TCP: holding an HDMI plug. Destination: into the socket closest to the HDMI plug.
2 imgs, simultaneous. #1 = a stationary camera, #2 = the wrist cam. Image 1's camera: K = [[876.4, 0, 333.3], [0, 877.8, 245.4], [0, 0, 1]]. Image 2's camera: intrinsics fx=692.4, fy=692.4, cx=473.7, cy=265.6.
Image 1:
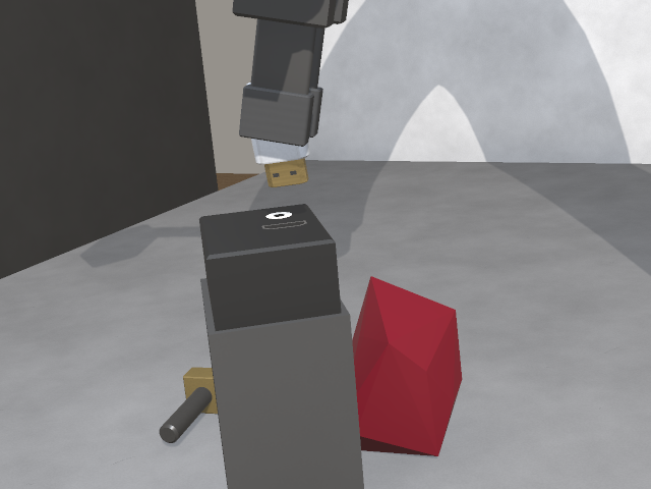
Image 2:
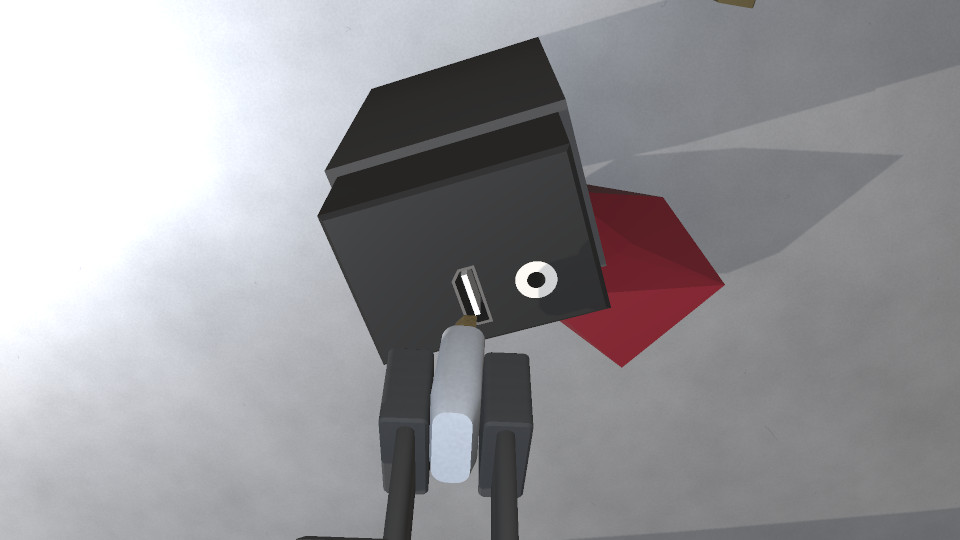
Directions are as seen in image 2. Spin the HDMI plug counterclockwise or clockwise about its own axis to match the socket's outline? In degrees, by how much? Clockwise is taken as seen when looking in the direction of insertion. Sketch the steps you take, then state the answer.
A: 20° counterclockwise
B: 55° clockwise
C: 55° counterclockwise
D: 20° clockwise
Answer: Across its tip, its midline runs from (454, 342) to (475, 344)
Matched to the socket, that would run from (455, 345) to (474, 341)
So it's rolled about 20° clockwise
Final answer: A

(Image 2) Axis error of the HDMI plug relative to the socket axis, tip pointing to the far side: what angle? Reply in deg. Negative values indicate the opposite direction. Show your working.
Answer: If it were straight, the HDMI plug would be seen about 34° from end-on
It's seen about 29° from end-on
Its tail end leans 34 - 29 = 5° to the near side, so its tip points to the far side
Final answer: 5

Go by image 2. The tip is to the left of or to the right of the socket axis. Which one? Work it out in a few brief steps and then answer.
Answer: Tip at (465, 343), socket at (471, 297)
Gap along the axis ≈ 14.9 mm
Pushed straight in, it lands at (466, 307)
Its miss has a component of 4.6 px left
Scale that way ≈ 4.26 px/mm
Offset = 4.6 / 4.26 = 1.1 mm
Final answer: left

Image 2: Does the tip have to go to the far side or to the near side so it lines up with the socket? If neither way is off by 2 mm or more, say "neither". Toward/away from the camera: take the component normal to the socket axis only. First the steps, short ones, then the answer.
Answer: Image 2: tip at (465, 343), socket at (471, 297)
Image 1: tip at (288, 184), socket at (284, 225)
Let g be the gap along the axis, d the offset away from image 2's camera, and s the offset to the right in image 2
s ≈ -1.1 mm
In image 2 it looks 10.1 mm out along the axis: 0.5 g + 0.86 d + 0.01 s = 10.1
In image 1 it looks 14.0 mm out along the axis: 0.97 g - 0.05 d + 0.24 s = 14.0
Solving: g = 14.9 mm, d = 3.1 mm
Final answer: near side

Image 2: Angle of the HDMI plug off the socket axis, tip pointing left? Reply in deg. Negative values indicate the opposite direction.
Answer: -3

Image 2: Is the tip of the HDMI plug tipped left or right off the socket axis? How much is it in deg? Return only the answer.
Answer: 3° right

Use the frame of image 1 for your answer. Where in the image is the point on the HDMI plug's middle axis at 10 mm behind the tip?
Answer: (282, 156)

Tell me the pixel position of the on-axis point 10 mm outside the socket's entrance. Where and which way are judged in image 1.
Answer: (282, 197)

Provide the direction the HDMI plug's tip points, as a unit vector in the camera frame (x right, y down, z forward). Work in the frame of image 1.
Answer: [0.17, 0.94, 0.31]

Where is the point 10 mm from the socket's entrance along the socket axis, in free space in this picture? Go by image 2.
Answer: (470, 319)

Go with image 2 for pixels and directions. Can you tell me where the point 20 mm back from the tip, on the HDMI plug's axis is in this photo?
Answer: (458, 395)

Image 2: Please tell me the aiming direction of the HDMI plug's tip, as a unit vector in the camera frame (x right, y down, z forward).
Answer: [0.05, -0.39, 0.92]

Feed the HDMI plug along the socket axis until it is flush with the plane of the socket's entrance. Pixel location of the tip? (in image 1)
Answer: (292, 225)
